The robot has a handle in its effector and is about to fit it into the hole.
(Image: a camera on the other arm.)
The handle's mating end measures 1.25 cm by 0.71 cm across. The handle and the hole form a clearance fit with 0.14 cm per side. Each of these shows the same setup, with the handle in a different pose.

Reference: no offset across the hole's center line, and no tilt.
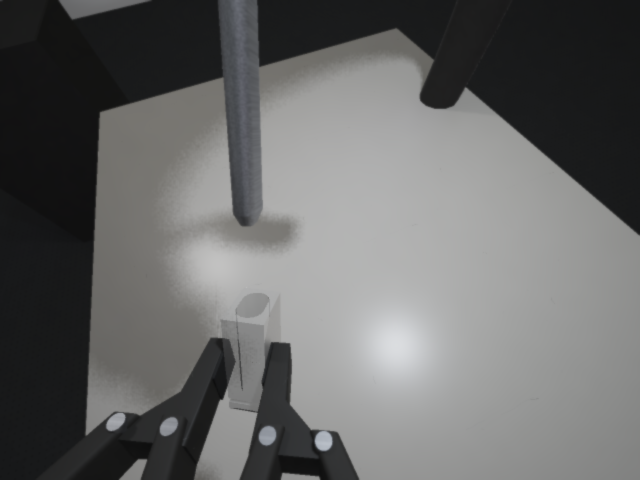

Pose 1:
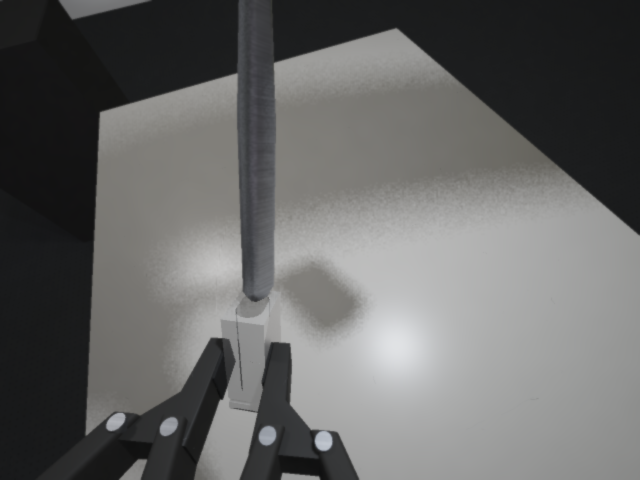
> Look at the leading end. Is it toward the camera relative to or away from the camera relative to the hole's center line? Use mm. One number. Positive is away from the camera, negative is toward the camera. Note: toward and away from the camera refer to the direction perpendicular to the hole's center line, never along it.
+3
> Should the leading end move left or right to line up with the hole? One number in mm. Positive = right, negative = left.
-2
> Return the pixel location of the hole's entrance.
(252, 304)
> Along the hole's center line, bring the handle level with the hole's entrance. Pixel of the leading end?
(259, 299)

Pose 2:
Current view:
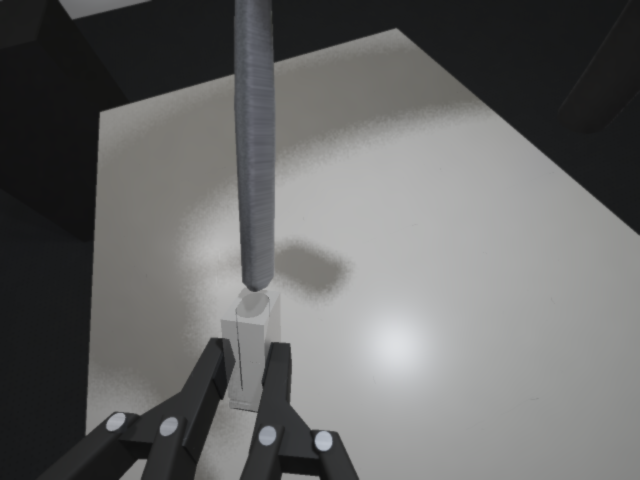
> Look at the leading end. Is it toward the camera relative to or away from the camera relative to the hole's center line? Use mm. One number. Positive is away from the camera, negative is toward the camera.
+6
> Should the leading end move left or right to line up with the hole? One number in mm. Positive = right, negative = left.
-2
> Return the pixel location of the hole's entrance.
(252, 304)
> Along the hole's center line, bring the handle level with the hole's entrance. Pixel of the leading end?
(258, 295)

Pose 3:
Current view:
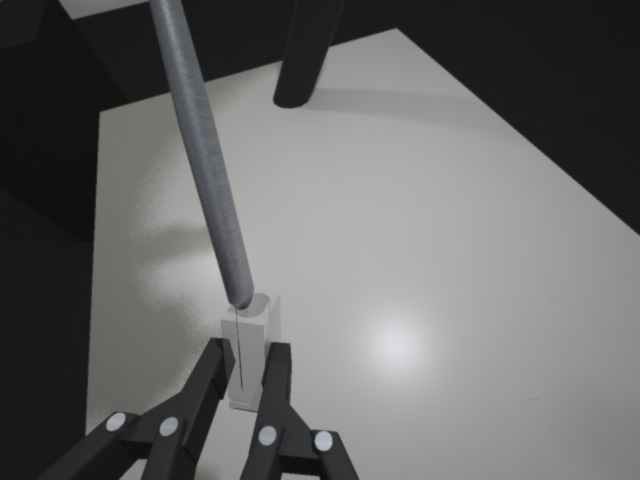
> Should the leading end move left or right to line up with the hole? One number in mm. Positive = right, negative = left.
+3
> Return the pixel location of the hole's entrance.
(252, 304)
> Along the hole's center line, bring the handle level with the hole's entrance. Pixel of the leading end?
(244, 305)

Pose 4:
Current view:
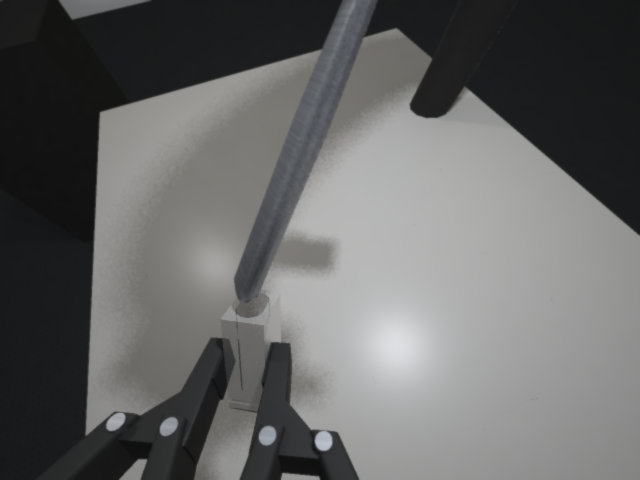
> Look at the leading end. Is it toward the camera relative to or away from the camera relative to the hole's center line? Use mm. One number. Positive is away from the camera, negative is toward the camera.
-1
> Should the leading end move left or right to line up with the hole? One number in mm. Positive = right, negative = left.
+3
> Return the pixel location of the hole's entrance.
(252, 304)
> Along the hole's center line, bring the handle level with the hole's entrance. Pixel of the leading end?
(243, 307)

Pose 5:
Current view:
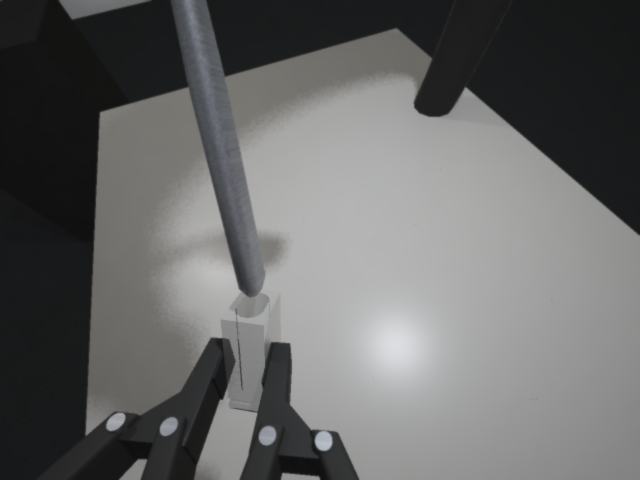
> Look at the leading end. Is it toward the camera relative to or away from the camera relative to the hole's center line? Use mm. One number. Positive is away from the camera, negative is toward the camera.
-3
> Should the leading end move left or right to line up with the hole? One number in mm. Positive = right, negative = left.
-1
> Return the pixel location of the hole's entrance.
(252, 304)
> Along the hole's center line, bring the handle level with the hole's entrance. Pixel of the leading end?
(255, 308)

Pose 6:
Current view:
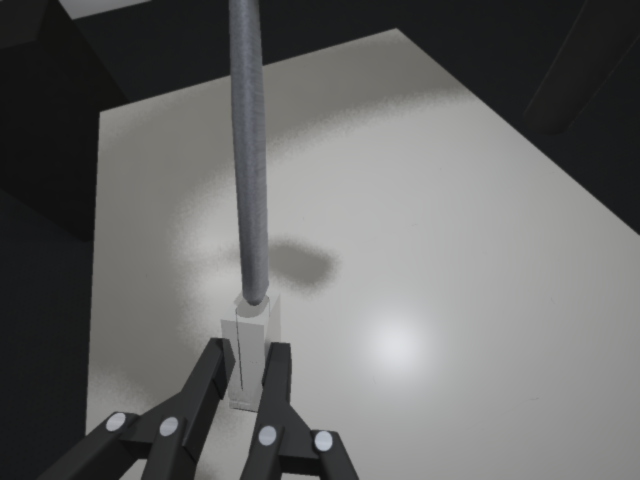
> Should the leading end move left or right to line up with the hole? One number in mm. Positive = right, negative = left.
-1
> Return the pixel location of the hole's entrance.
(252, 304)
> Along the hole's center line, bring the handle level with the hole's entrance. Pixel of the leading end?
(256, 304)

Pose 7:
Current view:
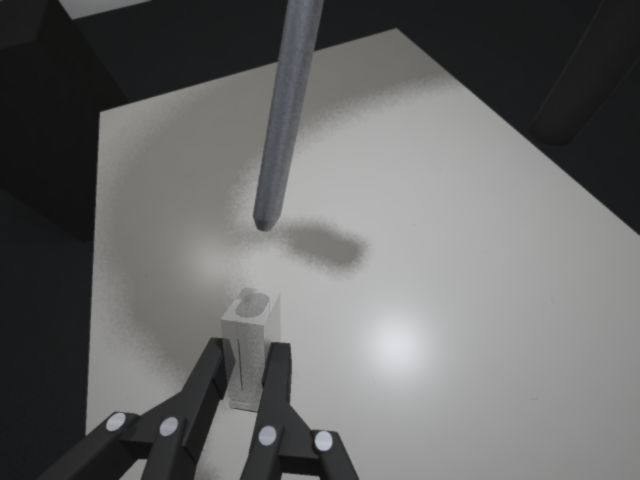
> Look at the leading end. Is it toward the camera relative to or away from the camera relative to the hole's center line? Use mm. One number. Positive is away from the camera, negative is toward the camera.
-3
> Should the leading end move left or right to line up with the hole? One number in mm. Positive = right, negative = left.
-5
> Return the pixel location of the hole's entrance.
(252, 304)
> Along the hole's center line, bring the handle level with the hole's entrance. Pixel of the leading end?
(267, 308)
